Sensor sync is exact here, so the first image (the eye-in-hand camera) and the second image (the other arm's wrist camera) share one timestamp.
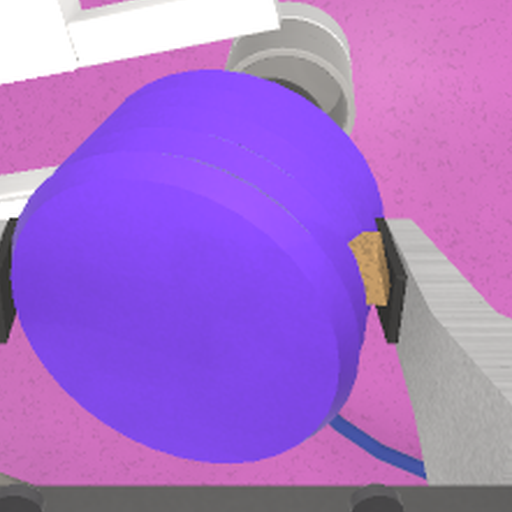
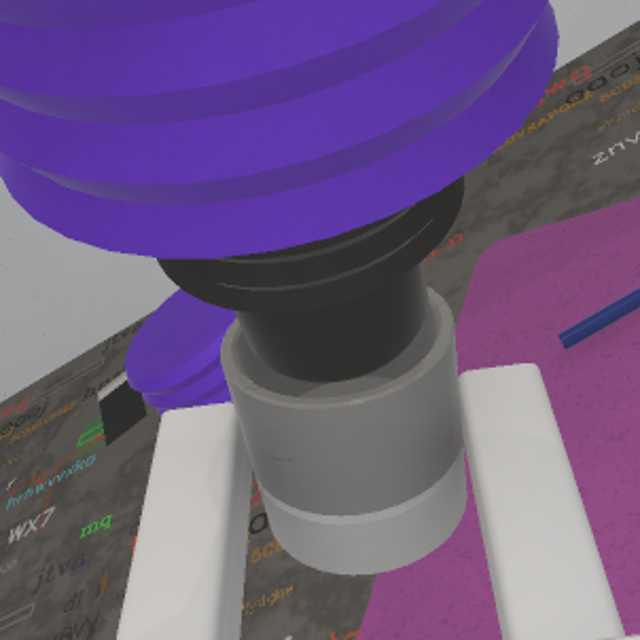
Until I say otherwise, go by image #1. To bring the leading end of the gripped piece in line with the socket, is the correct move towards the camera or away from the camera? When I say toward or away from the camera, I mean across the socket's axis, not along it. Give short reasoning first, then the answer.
Image #1: tip at x=275, y=124, socket at x=284, y=113
Image #2: tip at x=336, y=316, socket at x=335, y=331
Let g be the gap along the axis, d the offset away from image #1's camera, and s the offset to the right in image #1
s ≈ -1.8 mm
In image #1 it looks 2.8 mm out along the axis: 0.46 g + 0.89 d + 0.01 s = 2.8
In image #2 it looks 1.9 mm out along the axis: 0.83 g - 0.21 d + 0.51 s = 1.9
Solving: g = 3.7 mm, d = 1.2 mm
Final answer: towards
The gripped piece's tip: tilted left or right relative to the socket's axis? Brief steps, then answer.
Tip at x=275, y=124
50 mm back along its center line: x=203, y=258
If it were straight, that would be at x=259, y=266
The difference has a component of 57.6 px left
At about 5.98 px/mm, that's 57.6 / 5.98 = 9.6 mm
Its tail end leans asin(9.6 / 50) = 11° that way, so its tip points right
Final answer: right
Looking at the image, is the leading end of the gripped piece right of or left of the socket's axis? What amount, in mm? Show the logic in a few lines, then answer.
Tip at x=275, y=124, socket at x=284, y=113
Gap along the axis ≈ 3.7 mm
Pushed straight in, it lands at x=276, y=116
Its miss has a component of 7.7 px left
Scale that way ≈ 4.36 px/mm
Offset = 7.7 / 4.36 = 1.8 mm
Final answer: left, 1.8 mm
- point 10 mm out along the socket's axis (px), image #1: x=282, y=134
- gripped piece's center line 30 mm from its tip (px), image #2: x=281, y=109
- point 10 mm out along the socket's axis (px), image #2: x=323, y=266
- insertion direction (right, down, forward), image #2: [0.12, 0.72, 0.68]
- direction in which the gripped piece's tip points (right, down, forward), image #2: [0.15, 0.57, 0.81]
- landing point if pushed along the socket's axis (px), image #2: x=341, y=339
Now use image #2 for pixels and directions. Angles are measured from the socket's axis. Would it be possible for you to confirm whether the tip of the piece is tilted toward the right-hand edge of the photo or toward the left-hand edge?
It is tilted toward the right-hand edge.
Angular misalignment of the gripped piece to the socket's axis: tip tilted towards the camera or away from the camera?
away
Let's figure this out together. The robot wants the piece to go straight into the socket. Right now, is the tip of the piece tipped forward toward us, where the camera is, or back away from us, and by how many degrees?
Back away from us, 11 degrees.
